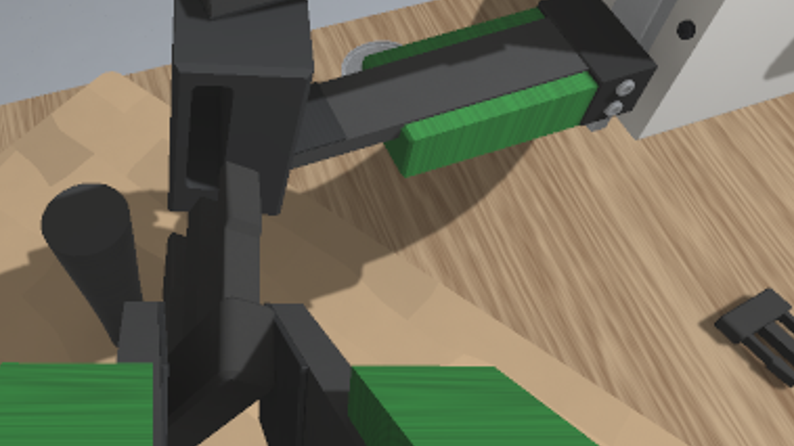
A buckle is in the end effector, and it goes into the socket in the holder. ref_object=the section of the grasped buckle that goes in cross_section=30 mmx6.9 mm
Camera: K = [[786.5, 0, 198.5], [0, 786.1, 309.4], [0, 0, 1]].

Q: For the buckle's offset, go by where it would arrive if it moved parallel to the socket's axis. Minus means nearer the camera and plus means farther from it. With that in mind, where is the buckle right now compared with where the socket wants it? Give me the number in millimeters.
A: -5 mm

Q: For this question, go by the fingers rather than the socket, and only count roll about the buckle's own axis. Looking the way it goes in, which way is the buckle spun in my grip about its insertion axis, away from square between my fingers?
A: Clockwise

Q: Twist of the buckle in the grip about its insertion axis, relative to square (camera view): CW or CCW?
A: CW

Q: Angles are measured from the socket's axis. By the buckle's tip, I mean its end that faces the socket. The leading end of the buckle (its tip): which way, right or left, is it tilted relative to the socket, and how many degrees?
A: Right, 2°

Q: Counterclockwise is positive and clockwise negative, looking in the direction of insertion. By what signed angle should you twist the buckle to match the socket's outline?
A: +22°

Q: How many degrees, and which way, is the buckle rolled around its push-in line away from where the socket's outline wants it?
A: 22° clockwise.

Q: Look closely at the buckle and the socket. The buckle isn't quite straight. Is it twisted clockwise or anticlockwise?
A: clockwise
